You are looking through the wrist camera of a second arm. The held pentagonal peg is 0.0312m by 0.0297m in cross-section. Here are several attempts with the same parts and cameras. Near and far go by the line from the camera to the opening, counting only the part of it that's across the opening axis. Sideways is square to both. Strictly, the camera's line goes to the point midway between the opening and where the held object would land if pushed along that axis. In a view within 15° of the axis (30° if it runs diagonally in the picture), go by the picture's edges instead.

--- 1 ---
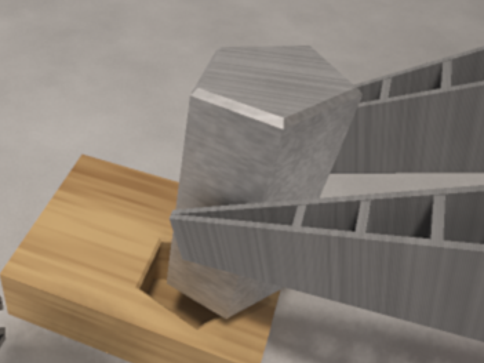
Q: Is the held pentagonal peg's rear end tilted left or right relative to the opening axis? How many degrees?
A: Left, 5°
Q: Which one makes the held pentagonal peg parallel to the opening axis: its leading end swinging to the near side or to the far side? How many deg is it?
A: Far side, 2°

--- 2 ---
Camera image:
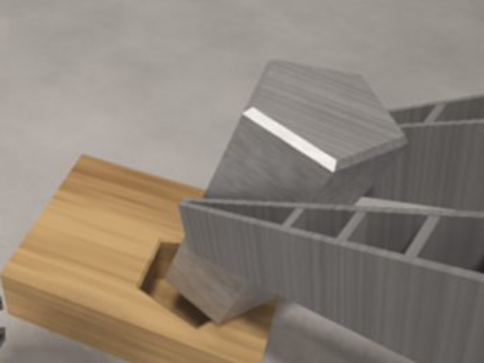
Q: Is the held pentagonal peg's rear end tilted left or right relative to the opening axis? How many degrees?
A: Right, 7°
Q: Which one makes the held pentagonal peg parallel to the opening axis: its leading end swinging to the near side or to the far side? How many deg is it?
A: Near side, 1°
